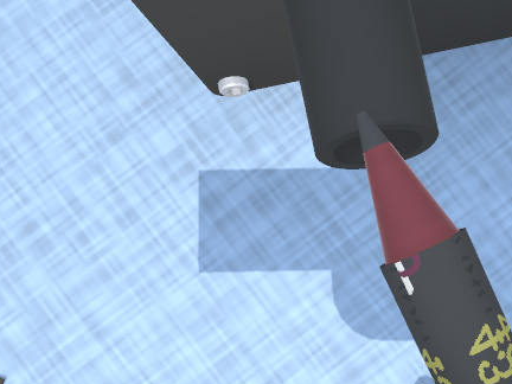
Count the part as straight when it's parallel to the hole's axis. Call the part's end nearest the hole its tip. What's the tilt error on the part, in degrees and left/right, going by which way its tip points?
13.0° left
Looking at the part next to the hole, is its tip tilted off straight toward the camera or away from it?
Its tip is tilted off toward the camera.
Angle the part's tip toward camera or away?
away
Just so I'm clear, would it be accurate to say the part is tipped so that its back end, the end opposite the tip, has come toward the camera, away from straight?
No
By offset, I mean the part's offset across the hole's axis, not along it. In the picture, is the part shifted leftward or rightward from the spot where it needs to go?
It's shifted leftward.
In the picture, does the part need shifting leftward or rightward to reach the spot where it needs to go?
It needs shifting rightward.
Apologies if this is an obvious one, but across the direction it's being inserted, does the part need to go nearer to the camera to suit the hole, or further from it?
further
